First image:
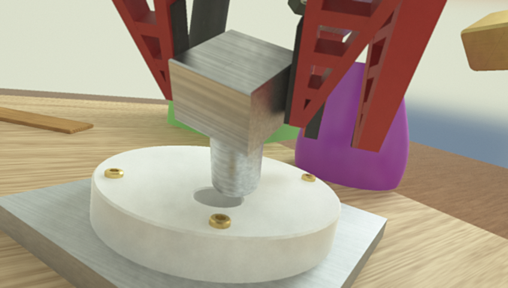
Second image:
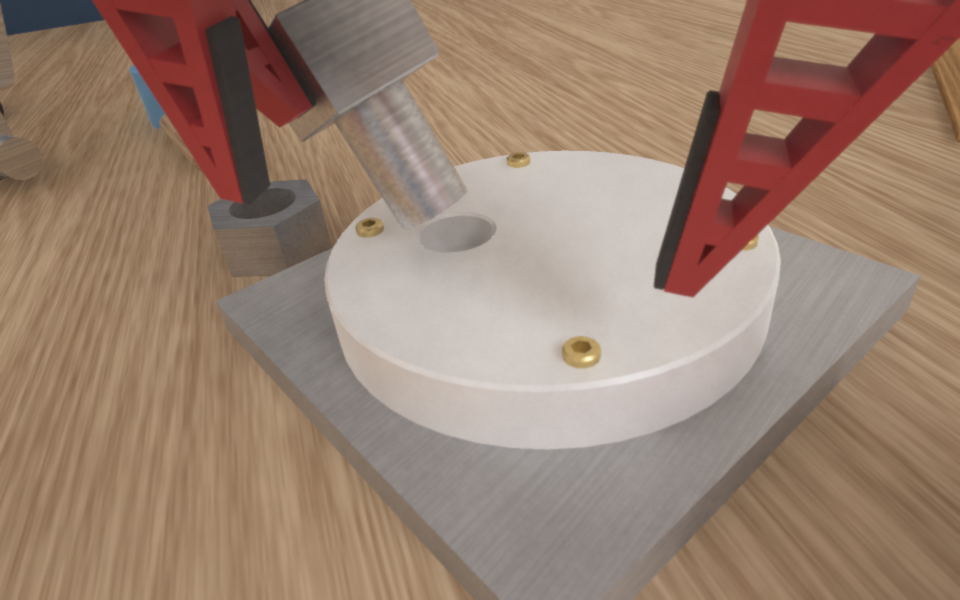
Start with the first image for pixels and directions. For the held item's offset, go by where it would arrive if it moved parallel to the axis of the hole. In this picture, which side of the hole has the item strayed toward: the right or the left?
It has strayed toward the right.

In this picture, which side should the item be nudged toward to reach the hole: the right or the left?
It should be nudged toward the left.

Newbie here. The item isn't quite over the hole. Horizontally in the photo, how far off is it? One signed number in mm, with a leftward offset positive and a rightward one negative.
-5.4 mm

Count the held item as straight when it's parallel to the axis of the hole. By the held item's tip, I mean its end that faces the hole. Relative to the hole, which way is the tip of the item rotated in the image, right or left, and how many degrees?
Right, 5 degrees

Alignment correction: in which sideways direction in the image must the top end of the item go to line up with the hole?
Right

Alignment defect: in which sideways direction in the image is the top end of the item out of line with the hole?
Left

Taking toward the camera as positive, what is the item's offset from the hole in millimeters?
2.3 mm

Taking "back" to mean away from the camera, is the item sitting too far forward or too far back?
too far forward

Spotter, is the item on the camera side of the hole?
Yes

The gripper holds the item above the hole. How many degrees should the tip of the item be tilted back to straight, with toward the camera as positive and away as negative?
+28°

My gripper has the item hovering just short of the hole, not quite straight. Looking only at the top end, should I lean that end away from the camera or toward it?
Away from the camera.

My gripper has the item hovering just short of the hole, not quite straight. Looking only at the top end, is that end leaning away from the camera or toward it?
Toward the camera.
